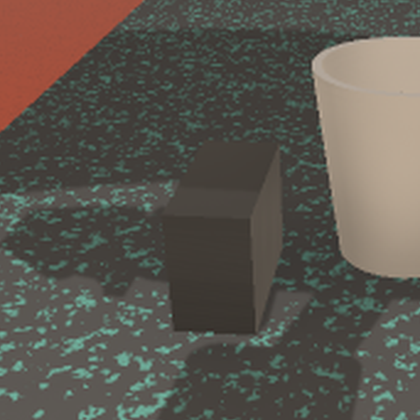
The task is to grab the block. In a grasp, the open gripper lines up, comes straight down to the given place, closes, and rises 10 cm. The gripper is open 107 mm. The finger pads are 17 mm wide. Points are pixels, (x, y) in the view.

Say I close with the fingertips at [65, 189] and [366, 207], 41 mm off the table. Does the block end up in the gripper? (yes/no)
yes
